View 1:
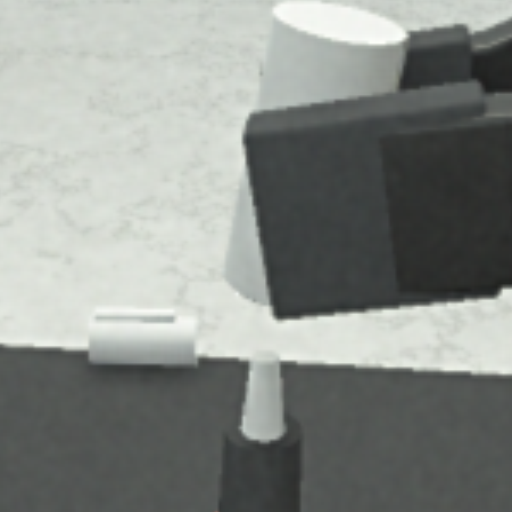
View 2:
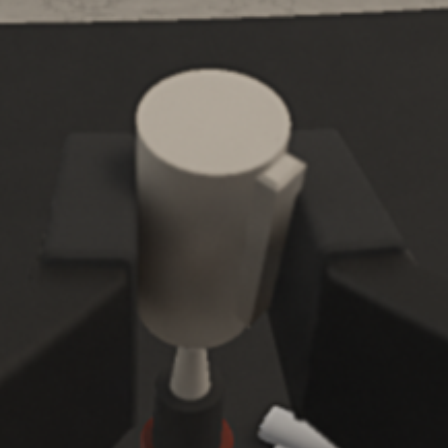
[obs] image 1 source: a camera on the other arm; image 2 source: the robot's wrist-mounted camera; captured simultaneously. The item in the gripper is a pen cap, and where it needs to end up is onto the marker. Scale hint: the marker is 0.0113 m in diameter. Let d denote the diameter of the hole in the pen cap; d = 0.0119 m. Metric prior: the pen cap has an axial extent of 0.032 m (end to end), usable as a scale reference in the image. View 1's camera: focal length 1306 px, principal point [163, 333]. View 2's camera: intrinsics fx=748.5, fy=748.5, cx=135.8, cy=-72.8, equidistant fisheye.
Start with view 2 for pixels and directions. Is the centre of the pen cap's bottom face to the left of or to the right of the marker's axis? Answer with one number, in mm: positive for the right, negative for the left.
0

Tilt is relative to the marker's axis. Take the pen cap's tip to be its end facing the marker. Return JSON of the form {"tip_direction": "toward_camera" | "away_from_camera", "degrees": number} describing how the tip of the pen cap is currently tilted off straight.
{"tip_direction": "away_from_camera", "degrees": 9}

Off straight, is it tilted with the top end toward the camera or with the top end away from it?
Top toward

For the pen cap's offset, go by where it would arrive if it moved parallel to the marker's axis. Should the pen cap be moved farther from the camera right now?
Yes

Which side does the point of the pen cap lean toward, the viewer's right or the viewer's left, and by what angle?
The viewer's left, 2°
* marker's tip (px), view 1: [265, 356]
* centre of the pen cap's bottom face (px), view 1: [281, 283]
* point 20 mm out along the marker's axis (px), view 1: [271, 208]
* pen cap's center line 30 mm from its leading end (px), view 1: [334, 43]
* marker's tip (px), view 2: [192, 340]
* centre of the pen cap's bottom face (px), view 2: [195, 300]
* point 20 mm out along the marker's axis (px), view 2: [197, 238]
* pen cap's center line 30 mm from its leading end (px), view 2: [212, 136]
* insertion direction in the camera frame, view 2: [0.02, 0.94, 0.34]
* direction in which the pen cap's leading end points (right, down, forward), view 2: [0.00, 0.88, 0.48]
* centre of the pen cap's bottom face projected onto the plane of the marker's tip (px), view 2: [192, 349]
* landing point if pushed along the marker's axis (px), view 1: [278, 357]
